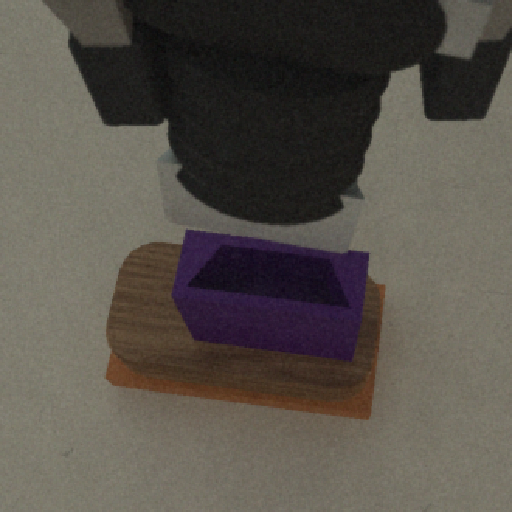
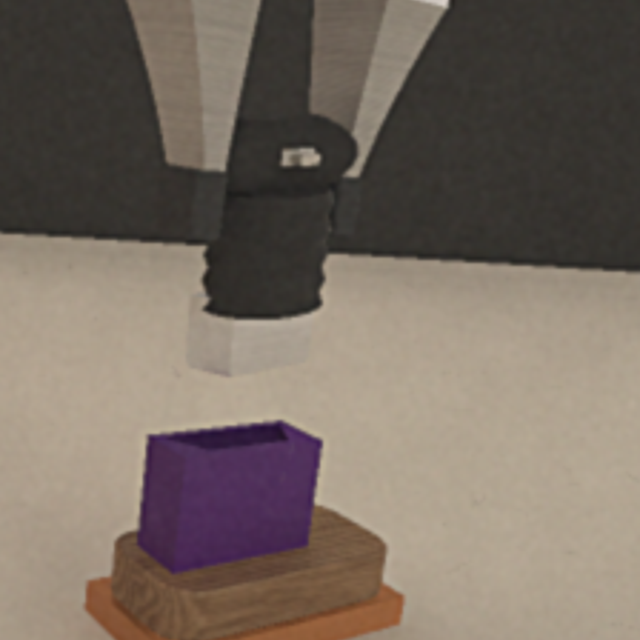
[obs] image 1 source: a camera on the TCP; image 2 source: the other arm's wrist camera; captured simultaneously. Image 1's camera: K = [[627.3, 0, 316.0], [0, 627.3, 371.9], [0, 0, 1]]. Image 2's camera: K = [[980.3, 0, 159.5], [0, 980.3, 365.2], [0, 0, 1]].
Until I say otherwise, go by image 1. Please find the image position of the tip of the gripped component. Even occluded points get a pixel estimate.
(261, 217)
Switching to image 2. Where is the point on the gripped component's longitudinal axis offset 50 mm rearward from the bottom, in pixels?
(275, 158)
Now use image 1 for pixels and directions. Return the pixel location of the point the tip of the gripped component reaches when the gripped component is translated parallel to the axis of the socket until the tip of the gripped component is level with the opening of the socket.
(267, 263)
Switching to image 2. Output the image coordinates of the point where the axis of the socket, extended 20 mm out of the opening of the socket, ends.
(246, 361)
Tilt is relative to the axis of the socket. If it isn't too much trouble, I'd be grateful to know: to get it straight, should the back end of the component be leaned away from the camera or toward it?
Away
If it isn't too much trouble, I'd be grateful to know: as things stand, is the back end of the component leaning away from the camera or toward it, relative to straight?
Toward
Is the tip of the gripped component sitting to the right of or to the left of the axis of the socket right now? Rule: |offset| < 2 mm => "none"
Right
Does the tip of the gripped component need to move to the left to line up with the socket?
Yes
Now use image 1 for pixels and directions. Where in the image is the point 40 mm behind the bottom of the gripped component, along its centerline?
(275, 52)
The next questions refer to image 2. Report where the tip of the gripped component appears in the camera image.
(256, 362)
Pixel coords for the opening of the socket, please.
(237, 437)
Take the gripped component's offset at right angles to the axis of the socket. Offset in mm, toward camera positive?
1 mm
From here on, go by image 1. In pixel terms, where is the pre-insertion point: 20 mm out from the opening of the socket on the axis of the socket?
(266, 229)
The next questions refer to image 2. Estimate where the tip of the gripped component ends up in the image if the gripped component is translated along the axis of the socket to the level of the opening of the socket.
(246, 440)
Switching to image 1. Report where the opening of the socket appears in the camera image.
(271, 274)
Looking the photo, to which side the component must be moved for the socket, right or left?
Right
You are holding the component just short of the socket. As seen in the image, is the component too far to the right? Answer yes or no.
No
